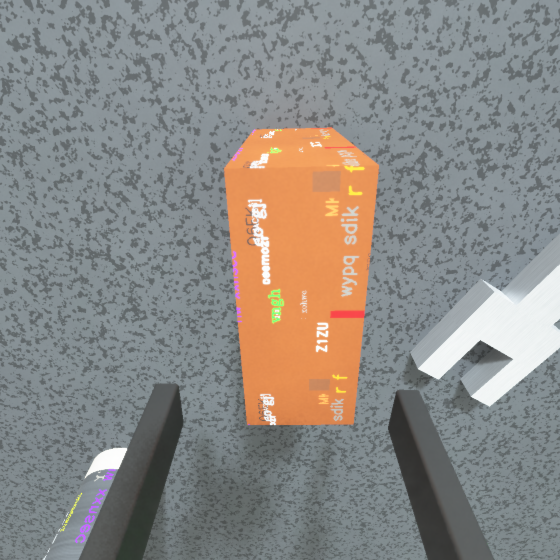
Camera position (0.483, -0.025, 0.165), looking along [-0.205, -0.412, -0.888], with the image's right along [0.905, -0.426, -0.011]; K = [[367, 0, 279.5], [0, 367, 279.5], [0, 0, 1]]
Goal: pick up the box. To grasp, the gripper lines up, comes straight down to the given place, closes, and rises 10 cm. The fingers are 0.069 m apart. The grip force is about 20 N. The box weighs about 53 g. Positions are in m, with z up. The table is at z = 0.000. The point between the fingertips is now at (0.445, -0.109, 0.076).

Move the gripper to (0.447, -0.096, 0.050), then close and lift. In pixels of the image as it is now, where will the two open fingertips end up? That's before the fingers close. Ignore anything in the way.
(185, 326) and (367, 330)

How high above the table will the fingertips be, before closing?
0.050 m

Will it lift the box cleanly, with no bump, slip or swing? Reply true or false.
true

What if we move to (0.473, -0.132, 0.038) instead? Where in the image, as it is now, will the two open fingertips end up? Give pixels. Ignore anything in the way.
(287, 351) and (446, 355)

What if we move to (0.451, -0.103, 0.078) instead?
(186, 388) and (404, 393)

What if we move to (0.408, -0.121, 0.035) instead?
(151, 378) and (300, 382)

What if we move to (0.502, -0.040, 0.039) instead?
(249, 107) and (471, 114)
